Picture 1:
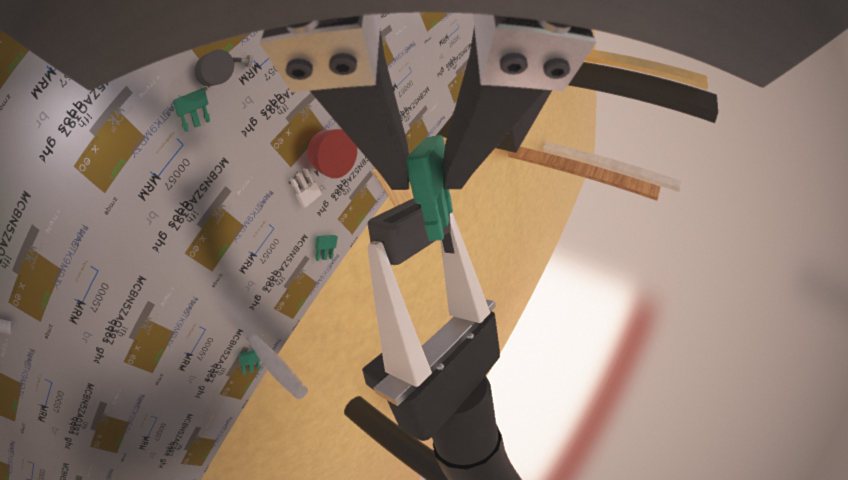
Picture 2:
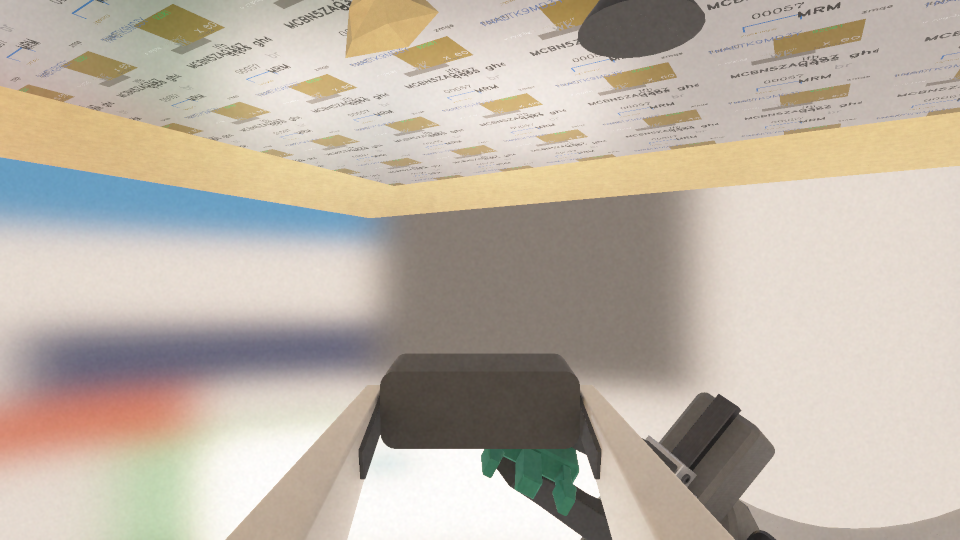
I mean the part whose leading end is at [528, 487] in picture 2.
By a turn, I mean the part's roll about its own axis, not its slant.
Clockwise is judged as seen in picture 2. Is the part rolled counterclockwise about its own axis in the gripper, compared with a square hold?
Yes
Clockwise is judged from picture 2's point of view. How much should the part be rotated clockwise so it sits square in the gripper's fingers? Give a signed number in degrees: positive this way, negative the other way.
13
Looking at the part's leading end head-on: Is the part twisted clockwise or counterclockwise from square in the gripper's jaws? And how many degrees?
Counterclockwise, 13°
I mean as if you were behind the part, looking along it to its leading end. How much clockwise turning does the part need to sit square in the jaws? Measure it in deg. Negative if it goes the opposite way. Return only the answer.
-13
